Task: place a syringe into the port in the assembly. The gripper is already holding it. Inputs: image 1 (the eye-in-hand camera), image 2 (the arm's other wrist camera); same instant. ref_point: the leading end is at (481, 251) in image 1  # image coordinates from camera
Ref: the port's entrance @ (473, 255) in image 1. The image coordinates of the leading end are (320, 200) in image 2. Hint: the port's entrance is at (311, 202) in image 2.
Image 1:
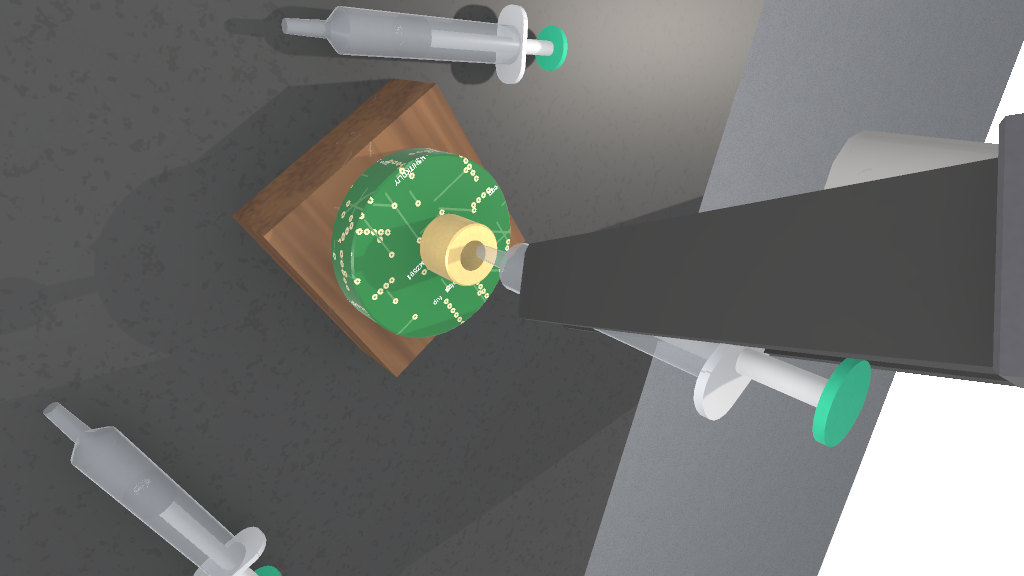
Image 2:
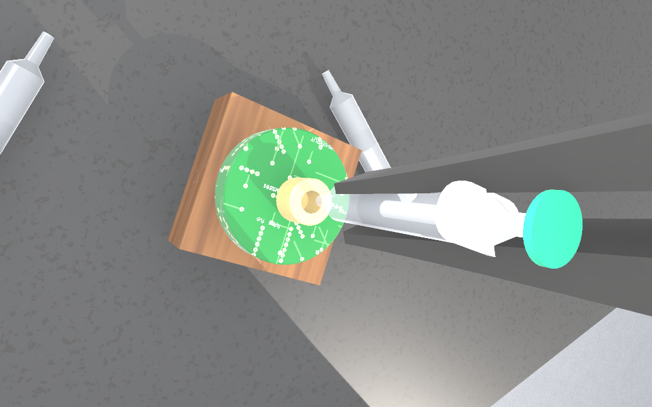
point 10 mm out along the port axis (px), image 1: (501, 267)
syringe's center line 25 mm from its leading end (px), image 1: (560, 284)
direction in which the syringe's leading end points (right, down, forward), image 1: [-0.64, -0.29, 0.71]
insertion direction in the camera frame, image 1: [-0.64, -0.30, 0.70]
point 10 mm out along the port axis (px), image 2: (327, 204)
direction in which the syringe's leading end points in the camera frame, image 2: [-0.48, -0.07, 0.88]
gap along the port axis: 2.5 mm
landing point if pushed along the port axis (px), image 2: (316, 200)
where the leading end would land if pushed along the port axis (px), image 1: (474, 248)
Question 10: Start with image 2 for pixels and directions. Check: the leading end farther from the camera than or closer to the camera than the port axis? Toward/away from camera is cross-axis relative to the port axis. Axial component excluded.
farther
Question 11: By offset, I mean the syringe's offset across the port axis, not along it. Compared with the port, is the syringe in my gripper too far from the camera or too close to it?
It's too far from the camera.
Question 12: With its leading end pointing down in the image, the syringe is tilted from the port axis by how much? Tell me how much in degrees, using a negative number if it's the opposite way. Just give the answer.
1
